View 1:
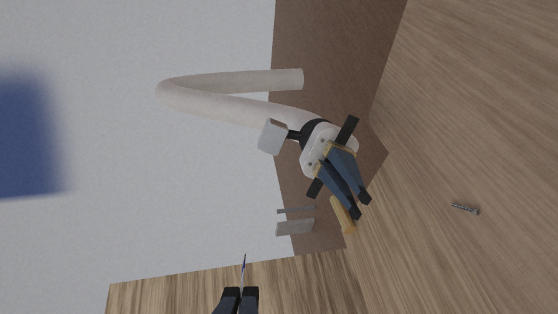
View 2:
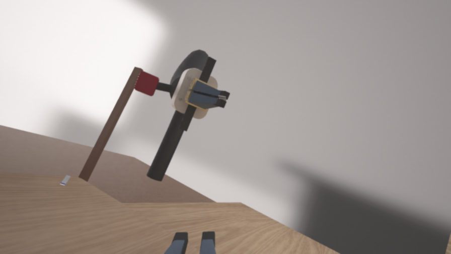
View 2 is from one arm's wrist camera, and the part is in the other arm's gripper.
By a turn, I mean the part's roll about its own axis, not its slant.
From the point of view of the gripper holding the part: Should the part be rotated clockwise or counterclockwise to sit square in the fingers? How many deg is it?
13° counterclockwise
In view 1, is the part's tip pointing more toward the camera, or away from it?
away
